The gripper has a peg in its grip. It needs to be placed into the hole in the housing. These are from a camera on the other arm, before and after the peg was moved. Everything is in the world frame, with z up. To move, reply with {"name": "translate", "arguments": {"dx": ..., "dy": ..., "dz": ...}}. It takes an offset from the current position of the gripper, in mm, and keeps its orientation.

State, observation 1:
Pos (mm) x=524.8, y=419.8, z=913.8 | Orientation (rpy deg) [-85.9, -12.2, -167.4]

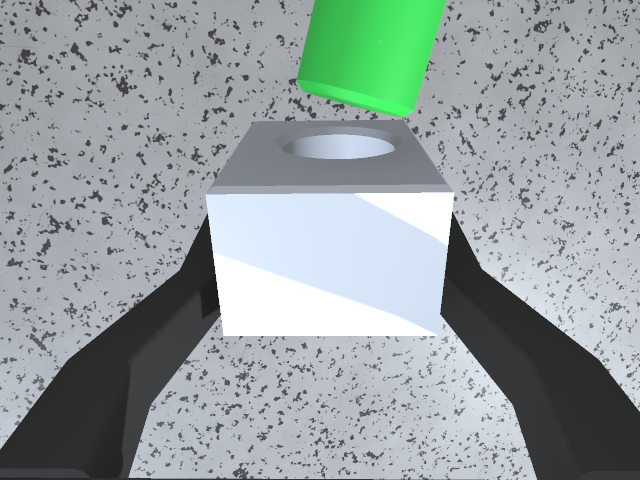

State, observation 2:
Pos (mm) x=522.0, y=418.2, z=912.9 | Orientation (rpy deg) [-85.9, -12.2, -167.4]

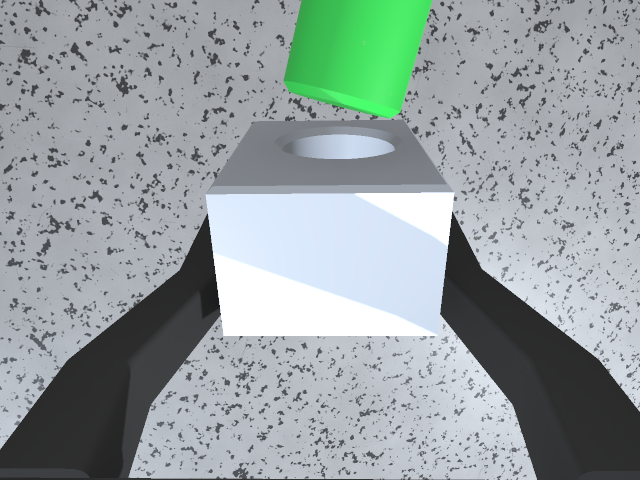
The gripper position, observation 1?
x=524.8, y=419.8, z=913.8
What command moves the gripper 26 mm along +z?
{"name": "translate", "arguments": {"dx": 0.0, "dy": 0.0, "dz": 26.0}}
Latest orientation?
[-85.9, -12.2, -167.4]
